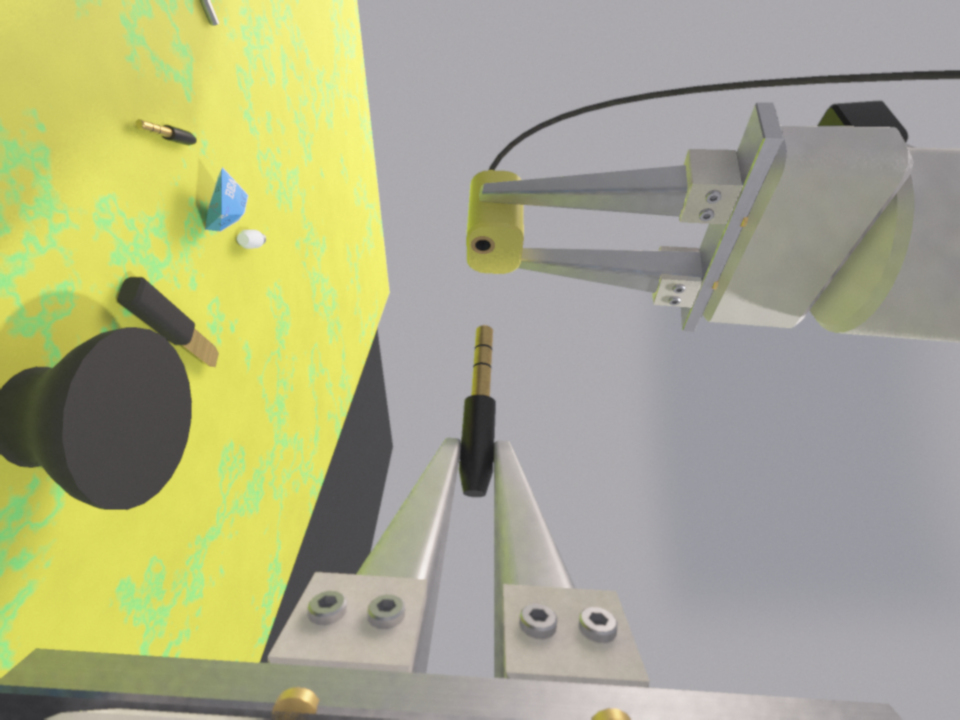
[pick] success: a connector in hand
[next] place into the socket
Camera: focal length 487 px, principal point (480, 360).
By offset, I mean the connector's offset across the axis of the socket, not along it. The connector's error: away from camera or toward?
Toward the camera.

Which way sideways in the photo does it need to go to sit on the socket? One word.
left
